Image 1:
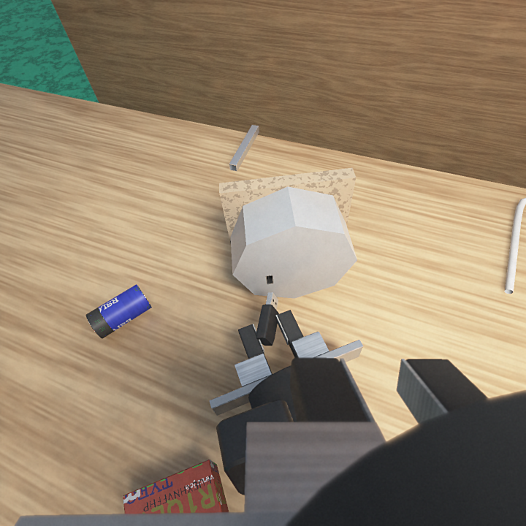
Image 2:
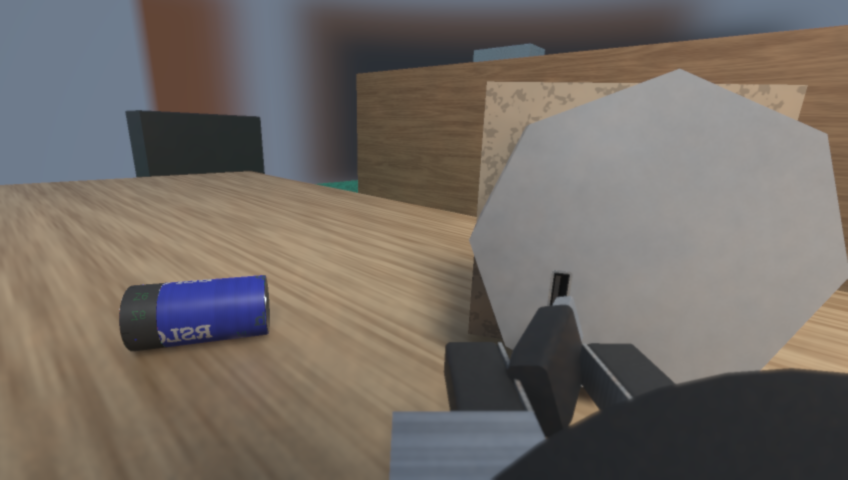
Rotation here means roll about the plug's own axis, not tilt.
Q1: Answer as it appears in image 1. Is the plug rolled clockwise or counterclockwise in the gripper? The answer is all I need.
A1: counterclockwise

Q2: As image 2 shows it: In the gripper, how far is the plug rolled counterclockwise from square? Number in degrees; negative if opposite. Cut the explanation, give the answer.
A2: 22

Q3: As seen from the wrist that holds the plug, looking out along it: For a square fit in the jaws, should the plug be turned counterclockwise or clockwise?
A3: clockwise
